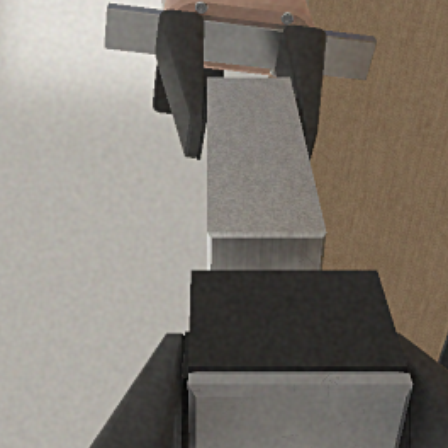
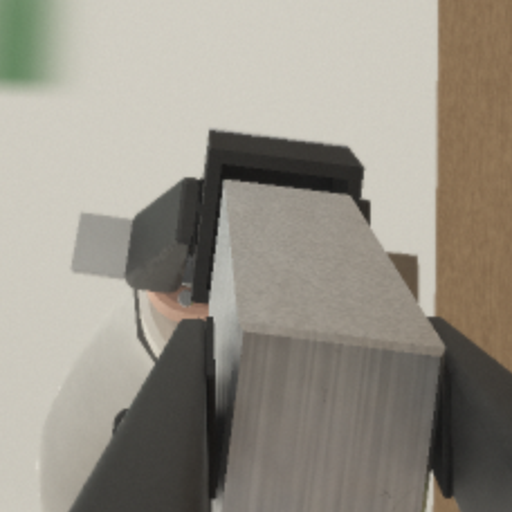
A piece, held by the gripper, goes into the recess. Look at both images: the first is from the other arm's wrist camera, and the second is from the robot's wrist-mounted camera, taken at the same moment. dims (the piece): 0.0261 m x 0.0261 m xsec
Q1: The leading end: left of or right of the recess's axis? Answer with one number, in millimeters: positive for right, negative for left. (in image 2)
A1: -0.4

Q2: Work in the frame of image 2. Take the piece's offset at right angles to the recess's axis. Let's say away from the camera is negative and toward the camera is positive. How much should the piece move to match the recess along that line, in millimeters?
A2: -2.8 mm

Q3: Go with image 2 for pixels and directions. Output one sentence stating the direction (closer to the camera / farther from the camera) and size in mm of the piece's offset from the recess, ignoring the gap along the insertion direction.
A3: The piece is 2.8 mm closer to the camera.

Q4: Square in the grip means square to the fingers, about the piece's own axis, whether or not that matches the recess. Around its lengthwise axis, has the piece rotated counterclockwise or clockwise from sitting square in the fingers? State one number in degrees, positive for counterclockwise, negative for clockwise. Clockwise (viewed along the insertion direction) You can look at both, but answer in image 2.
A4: -8
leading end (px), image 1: (264, 278)
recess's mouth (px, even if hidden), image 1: (278, 333)
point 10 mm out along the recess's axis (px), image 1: (274, 294)
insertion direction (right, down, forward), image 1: [0.00, 0.47, -0.88]
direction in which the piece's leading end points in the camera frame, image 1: [0.00, 0.47, -0.88]
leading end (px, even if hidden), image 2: (278, 248)
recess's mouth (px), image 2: (277, 235)
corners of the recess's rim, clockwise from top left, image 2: (221, 163), (348, 179), (333, 306), (206, 289)
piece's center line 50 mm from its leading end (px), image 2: (309, 362)
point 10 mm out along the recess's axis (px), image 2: (281, 250)
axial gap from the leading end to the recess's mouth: 16.8 mm
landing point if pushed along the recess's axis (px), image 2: (272, 223)
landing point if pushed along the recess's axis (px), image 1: (271, 341)
